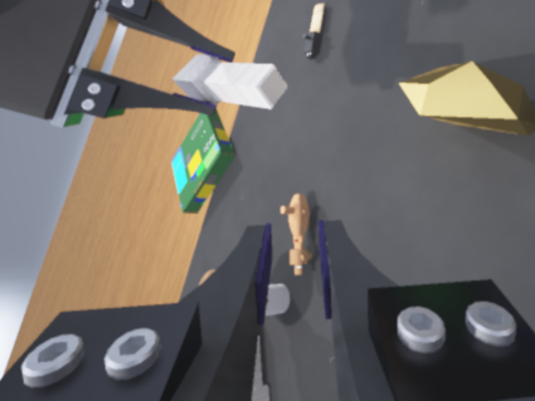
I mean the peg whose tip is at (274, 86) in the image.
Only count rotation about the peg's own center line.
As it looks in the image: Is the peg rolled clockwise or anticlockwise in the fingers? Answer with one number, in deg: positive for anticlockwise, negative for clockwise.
-28

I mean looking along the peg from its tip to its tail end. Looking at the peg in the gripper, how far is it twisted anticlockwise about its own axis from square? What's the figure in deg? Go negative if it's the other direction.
-28
